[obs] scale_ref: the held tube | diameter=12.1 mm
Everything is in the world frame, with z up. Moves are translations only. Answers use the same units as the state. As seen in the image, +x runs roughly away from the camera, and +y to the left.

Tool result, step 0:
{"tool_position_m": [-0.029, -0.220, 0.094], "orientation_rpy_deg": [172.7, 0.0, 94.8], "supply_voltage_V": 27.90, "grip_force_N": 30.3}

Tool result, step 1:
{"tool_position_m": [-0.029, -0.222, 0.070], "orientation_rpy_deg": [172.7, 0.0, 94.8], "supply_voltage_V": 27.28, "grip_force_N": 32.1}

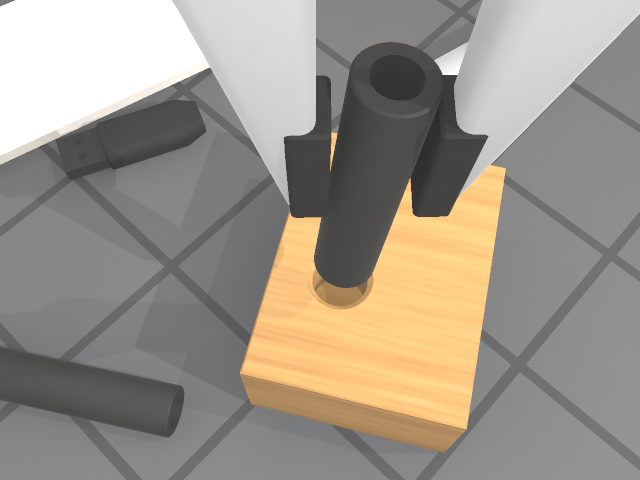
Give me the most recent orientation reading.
[172.7, 0.0, 94.8]
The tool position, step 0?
[-0.029, -0.220, 0.094]
